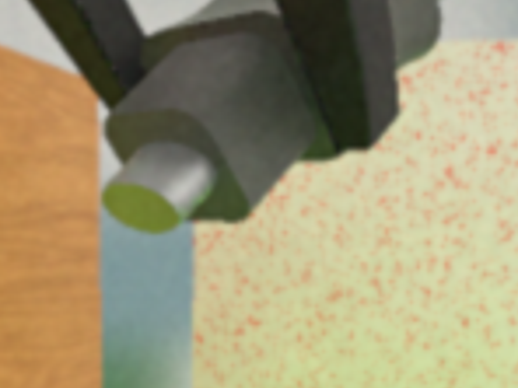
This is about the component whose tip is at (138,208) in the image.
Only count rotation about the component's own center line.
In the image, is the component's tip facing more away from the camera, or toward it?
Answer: toward
